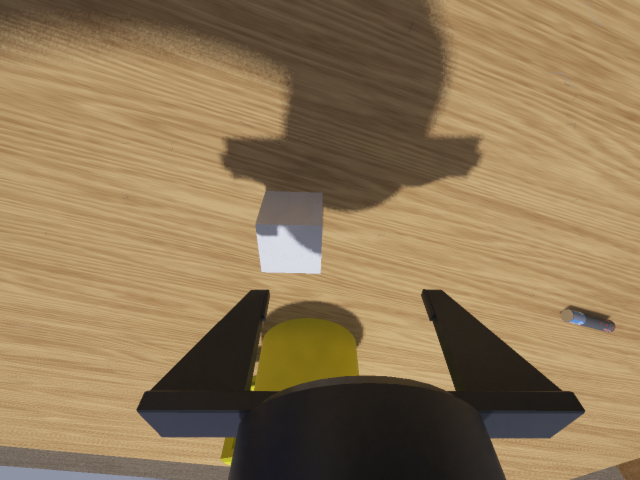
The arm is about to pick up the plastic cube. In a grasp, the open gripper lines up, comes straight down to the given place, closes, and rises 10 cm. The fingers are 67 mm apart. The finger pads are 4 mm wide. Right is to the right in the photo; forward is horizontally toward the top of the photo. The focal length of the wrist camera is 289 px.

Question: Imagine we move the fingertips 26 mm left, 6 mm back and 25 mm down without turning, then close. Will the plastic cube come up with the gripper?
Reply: No
